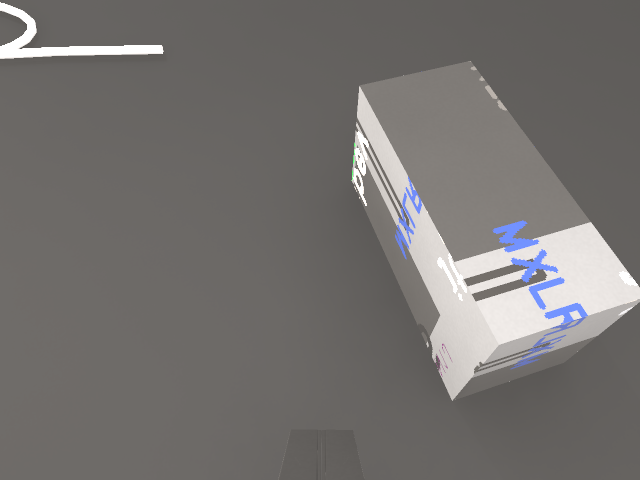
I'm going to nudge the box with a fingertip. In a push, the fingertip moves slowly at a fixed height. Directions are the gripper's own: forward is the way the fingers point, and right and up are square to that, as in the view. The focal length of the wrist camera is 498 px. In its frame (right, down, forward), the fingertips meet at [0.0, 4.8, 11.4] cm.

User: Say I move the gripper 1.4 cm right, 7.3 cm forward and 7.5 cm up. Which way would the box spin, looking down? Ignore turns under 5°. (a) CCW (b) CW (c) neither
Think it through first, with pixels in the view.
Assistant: The push goes from [321, 449] to [364, 122].
In the view, it goes mostly up.
The center of mass is at [461, 223]. Projected to the push's height, it's at [454, 240].
The push's line passes left of the center of mass.
Pushing up, left of the center of mass, turns it clockwise.
Answer: b
